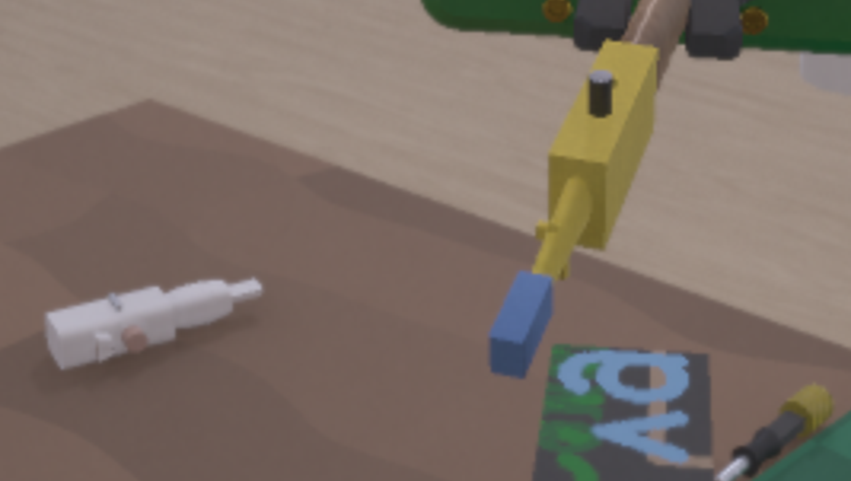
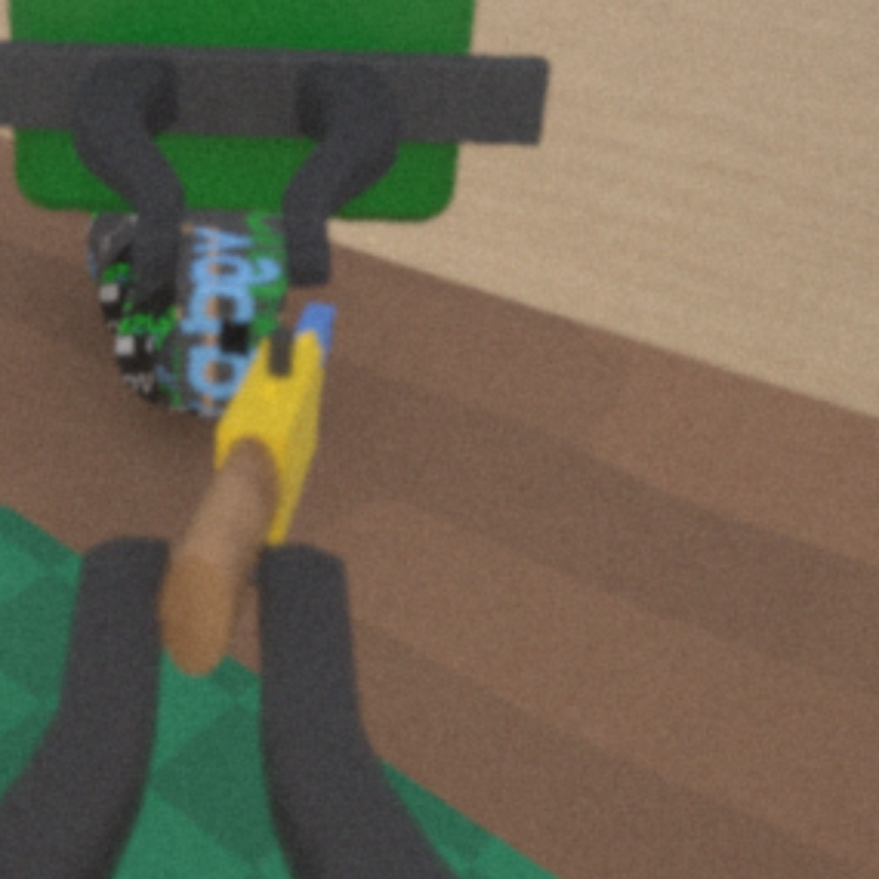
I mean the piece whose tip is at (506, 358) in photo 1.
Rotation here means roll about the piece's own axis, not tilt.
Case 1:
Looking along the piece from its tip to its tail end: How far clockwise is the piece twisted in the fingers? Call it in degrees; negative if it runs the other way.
-1
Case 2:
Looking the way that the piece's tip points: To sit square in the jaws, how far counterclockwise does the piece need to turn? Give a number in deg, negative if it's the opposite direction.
1
